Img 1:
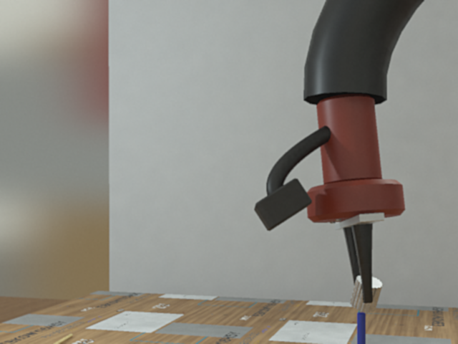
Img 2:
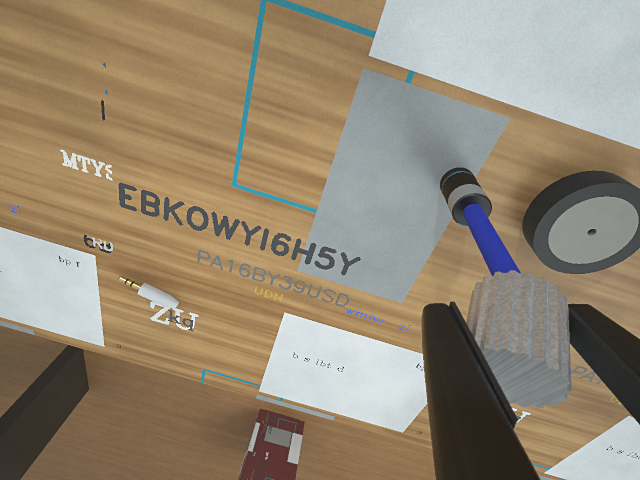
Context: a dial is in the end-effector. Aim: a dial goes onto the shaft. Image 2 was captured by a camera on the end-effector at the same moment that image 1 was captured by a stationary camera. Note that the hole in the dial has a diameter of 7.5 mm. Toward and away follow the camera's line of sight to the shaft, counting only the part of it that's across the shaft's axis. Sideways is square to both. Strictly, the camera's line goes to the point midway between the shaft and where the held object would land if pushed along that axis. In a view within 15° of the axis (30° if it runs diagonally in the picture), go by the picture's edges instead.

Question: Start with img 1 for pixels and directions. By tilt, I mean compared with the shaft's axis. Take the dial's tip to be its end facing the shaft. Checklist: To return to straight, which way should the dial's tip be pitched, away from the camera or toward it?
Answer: The tip should be pitched 17° toward the camera.

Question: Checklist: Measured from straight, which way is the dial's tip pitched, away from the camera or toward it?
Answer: The tip is pitched 17° away from the camera.

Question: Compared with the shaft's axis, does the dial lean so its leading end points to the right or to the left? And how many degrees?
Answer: 14° left
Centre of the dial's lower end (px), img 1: [362, 305]
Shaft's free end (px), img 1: [361, 312]
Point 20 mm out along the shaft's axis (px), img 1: [361, 289]
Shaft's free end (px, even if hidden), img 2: [510, 283]
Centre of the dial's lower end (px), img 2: [517, 300]
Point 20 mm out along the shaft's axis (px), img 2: [540, 338]
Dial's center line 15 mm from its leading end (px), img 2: [513, 347]
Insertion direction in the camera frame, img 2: [0.12, -0.53, 0.84]
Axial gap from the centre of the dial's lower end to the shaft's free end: 5.8 mm
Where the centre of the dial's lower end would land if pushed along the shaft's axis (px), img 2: [509, 286]
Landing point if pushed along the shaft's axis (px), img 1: [362, 312]

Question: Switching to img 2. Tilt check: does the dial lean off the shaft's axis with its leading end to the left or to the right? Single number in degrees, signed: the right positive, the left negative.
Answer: 22

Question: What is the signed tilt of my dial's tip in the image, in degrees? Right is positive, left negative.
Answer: 22°
